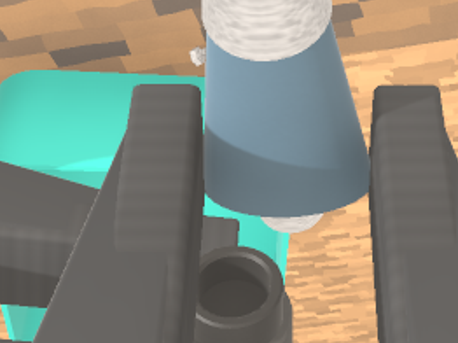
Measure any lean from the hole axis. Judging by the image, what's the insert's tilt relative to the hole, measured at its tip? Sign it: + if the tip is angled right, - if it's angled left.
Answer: 4°
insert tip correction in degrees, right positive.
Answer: -4
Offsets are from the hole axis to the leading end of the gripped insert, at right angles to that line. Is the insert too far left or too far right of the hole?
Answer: right
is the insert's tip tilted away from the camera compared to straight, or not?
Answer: yes
